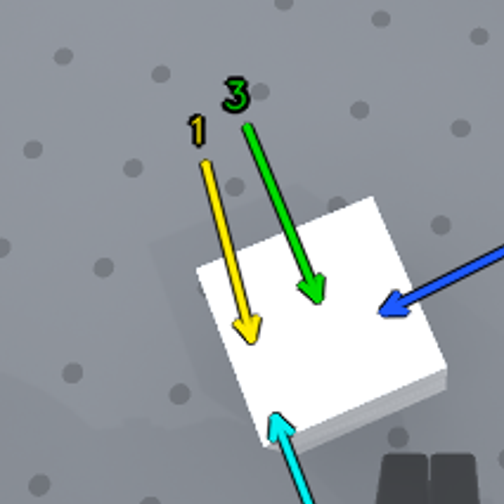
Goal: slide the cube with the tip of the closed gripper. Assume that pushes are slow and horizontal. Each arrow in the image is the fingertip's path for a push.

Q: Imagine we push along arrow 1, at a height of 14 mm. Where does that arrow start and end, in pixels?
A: From (205, 163) to (251, 339)

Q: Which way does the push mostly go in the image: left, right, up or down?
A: down

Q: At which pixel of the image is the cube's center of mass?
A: (331, 334)

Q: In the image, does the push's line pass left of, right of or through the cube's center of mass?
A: Left of it

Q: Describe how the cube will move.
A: It slides, and turns counterclockwise by about 60° (seen from above).
